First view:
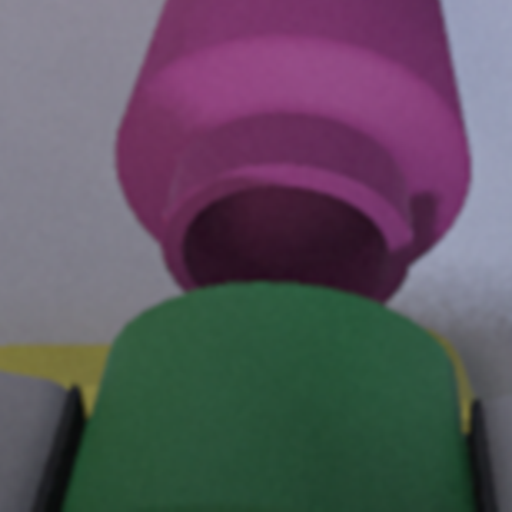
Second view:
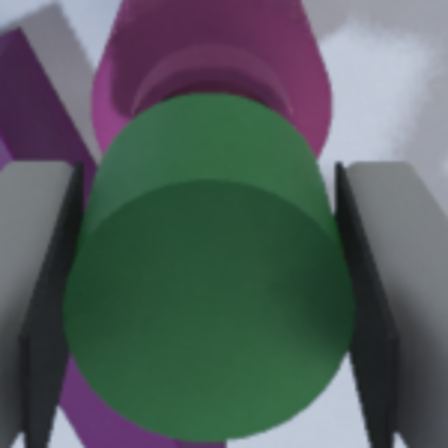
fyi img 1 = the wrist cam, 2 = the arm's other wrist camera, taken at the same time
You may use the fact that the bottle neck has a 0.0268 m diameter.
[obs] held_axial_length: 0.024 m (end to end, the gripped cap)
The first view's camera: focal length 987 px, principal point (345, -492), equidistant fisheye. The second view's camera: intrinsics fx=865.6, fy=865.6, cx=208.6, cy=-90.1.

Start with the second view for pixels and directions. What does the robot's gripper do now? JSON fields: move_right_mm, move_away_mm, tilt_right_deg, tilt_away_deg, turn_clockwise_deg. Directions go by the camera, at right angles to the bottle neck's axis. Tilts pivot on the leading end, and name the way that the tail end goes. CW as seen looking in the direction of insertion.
{"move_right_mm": 0.5, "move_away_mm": 0.8, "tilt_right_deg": 0, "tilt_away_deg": 0, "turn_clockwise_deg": 0}
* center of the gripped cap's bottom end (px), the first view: (281, 390)
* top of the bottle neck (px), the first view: (285, 258)
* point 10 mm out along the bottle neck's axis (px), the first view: (280, 322)
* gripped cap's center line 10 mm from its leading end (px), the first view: (275, 471)
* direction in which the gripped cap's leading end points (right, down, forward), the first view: [0.00, 0.00, 1.00]
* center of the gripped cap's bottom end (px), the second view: (209, 202)
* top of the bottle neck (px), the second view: (212, 146)
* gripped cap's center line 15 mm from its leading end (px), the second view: (209, 267)
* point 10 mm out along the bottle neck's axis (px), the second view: (212, 176)
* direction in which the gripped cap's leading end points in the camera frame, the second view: [0.00, -0.18, 0.98]
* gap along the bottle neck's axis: 19 mm
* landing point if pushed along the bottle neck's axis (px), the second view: (209, 141)
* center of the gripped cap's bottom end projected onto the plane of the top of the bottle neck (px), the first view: (290, 263)
